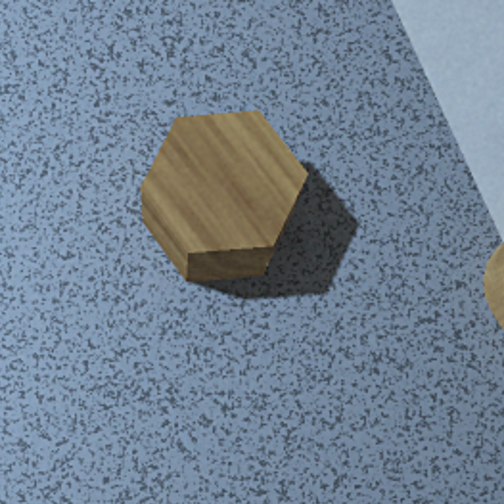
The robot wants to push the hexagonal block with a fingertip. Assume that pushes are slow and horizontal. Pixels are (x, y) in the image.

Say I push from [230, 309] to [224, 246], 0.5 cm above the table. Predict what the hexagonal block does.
It slides along with almost no turn.
